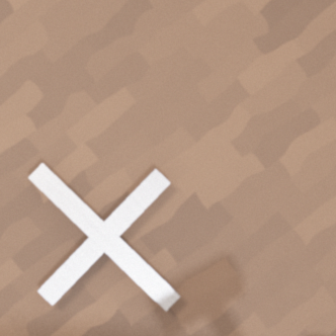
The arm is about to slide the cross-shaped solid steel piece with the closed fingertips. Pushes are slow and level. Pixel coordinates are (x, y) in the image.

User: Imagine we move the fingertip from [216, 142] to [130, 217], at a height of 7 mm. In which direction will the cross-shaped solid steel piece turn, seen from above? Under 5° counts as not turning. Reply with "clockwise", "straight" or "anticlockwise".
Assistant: straight
